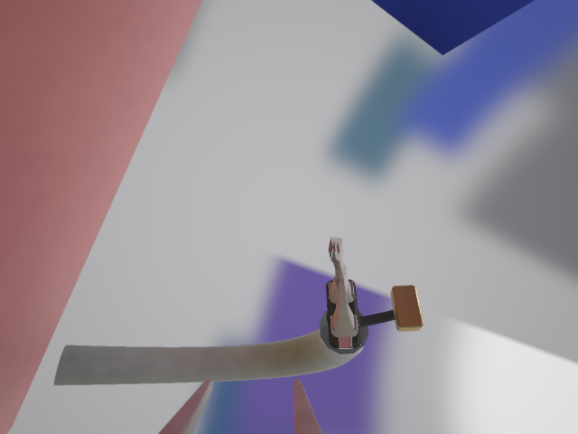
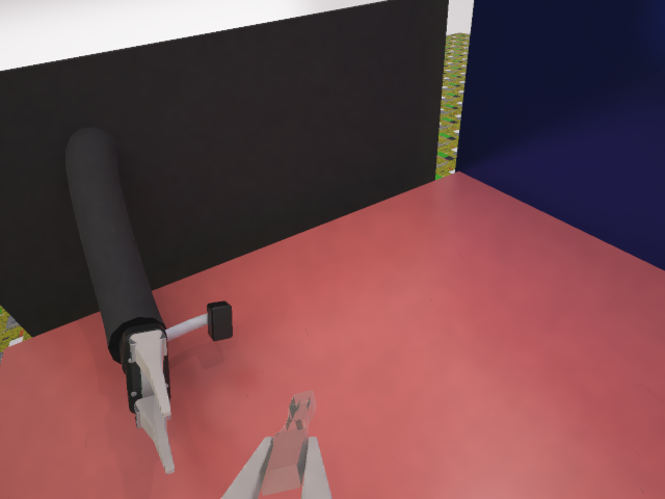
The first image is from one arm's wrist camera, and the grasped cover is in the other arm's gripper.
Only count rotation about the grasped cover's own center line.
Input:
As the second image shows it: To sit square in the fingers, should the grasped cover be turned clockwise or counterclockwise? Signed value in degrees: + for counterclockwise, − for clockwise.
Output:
-13
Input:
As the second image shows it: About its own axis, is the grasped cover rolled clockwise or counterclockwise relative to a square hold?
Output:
Counterclockwise
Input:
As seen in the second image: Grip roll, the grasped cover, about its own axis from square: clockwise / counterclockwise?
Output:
Counterclockwise
